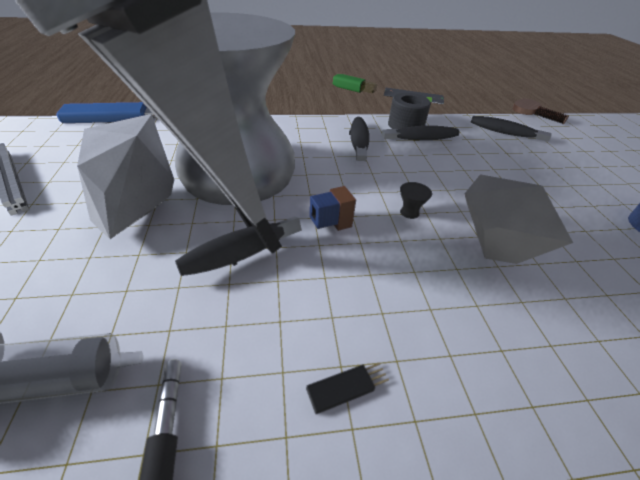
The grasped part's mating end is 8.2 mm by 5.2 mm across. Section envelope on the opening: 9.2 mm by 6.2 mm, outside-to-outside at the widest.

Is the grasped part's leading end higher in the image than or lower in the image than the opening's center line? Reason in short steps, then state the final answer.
Tip at (298, 223), opening at (313, 212)
Gap along the axis ≈ 11.7 mm
Pushed straight in, it lands at (316, 218)
Its miss has a component of 6.6 px down in the image
Scale that way ≈ 1.64 px/mm
Offset = 6.6 / 1.64 = 4.0 mm
So: Lower
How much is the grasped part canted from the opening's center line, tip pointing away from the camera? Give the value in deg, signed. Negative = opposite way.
+9
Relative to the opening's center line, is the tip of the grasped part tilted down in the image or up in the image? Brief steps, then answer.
Tip at (298, 223)
50 mm back along its center line: (218, 253)
If it were straight, that would be at (213, 244)
The difference has a component of 9.7 px down in the image
At about 1.85 px/mm, that's 9.7 / 1.85 = 5.2 mm
Its back end leans asin(5.2 / 50) = 6° that way, so its tip points up in the image
So: Up
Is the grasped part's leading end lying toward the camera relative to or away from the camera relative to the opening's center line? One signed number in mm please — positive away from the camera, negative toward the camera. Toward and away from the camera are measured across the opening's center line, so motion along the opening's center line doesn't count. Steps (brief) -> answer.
Tip at (298, 223), opening at (313, 212)
Gap along the axis ≈ 11.7 mm
Pushed straight in, it lands at (316, 218)
Its miss has a component of 1.1 px toward the camera
Scale that way ≈ 0.54 px/mm
Offset = 1.1 / 0.54 = 2.0 mm
So: -2.0
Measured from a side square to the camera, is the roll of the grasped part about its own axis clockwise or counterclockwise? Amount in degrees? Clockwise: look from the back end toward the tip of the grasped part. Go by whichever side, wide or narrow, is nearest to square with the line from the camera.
Hard to tell from this view: probably between 34 degrees clockwise and 1 degree counterclockwise. I'd look again from closer, or from another side.
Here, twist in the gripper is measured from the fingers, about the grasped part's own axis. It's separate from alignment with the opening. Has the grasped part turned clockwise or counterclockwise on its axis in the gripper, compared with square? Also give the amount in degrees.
Hard to tell from this view: probably between 4 degrees clockwise and 31 degrees counterclockwise. A closer look or another angle would help.
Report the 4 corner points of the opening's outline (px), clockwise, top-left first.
(312, 204), (316, 209), (315, 221), (311, 215)
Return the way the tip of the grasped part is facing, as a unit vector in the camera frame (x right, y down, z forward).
[0.82, -0.34, 0.45]
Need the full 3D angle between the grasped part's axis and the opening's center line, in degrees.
10 degrees
